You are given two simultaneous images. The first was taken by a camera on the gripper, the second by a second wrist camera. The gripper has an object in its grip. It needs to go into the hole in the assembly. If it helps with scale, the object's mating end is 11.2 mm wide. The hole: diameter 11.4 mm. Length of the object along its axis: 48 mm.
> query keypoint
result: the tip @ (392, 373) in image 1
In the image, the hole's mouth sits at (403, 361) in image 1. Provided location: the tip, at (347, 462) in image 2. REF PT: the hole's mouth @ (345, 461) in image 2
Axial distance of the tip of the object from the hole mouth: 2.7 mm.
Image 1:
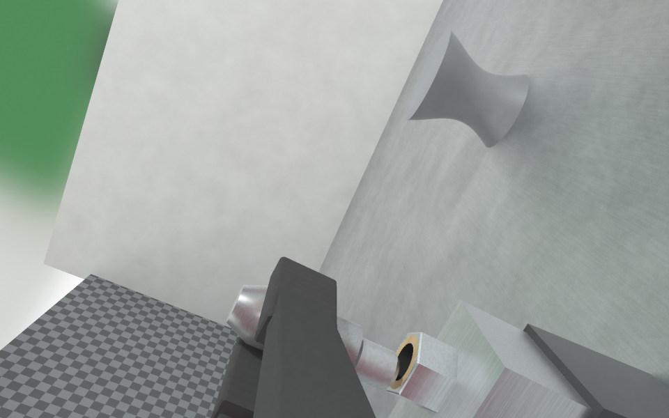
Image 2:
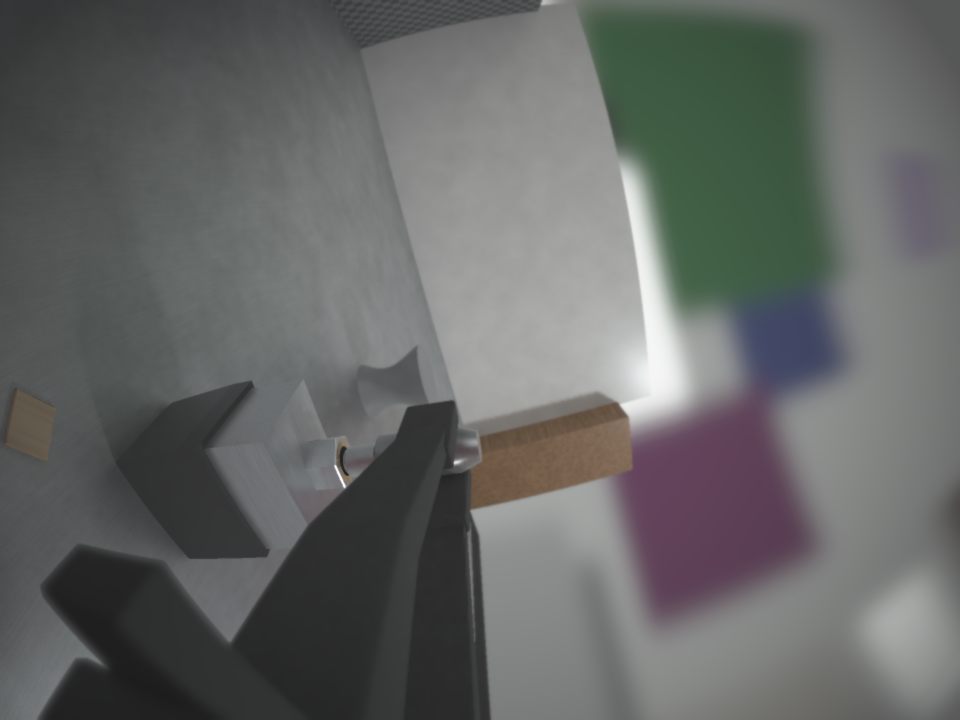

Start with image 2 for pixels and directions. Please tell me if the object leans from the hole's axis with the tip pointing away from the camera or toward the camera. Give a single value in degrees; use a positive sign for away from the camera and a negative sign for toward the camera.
+2
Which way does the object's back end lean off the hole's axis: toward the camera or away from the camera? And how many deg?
2° toward
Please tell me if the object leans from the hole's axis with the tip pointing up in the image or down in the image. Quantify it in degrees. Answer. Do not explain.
1° up
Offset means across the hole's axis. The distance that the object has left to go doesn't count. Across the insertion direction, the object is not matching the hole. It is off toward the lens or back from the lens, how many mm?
Toward the lens, 5 mm.
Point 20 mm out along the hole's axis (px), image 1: (342, 332)
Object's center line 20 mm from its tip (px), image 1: (329, 345)
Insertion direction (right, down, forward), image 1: [0.89, 0.45, 0.11]
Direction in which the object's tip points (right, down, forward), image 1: [0.89, 0.43, 0.15]
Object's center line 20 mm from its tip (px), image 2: (399, 456)
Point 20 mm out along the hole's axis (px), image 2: (395, 454)
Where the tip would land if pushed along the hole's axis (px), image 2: (340, 462)
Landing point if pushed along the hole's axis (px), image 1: (400, 377)
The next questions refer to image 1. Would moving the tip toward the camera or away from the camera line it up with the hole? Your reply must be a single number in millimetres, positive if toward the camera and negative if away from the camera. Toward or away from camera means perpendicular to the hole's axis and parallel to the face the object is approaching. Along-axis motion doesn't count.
-3
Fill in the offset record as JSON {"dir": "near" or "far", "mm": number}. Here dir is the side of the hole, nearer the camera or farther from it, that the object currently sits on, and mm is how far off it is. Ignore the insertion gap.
{"dir": "near", "mm": 3}
